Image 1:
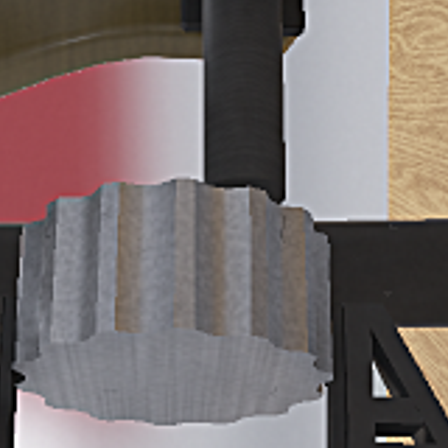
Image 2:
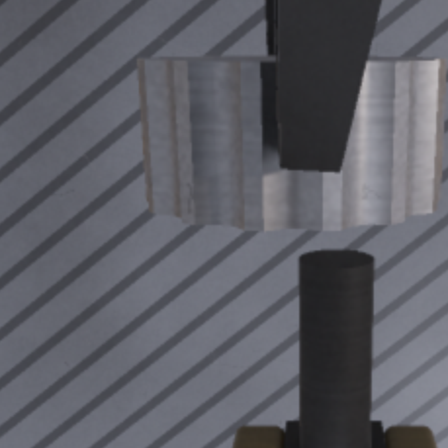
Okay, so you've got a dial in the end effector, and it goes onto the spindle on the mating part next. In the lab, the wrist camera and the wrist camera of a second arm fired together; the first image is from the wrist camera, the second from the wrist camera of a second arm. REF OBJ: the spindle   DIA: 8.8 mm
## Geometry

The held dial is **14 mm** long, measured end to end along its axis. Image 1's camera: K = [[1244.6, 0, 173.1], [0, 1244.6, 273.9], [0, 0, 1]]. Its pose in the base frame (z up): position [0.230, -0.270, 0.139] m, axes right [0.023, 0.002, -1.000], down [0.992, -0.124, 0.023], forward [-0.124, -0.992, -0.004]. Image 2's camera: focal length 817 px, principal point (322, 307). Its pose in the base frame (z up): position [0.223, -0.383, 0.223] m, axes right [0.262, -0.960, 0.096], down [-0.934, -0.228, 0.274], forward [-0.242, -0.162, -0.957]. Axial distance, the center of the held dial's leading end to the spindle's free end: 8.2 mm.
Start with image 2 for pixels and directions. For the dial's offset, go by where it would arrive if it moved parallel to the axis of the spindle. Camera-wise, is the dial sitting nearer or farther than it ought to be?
nearer
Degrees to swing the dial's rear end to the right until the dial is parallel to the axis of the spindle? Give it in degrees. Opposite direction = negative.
0
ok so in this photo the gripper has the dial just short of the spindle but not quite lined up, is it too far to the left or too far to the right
too far to the left
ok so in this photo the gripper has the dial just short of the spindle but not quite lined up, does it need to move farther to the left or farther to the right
farther to the right
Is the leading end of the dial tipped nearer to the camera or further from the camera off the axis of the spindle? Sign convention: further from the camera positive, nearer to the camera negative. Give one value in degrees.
0
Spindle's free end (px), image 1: (244, 196)
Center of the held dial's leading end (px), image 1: (174, 247)
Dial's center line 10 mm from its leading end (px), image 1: (173, 343)
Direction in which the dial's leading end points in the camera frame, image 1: [0.01, -0.92, 0.38]
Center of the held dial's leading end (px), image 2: (294, 199)
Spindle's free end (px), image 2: (336, 258)
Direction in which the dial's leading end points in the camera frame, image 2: [0.00, 0.95, 0.31]
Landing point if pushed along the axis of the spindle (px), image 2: (294, 276)
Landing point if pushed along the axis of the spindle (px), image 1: (175, 172)
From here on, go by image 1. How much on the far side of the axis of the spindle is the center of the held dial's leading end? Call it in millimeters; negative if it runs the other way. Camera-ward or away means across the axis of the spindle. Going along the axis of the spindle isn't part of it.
-5.4
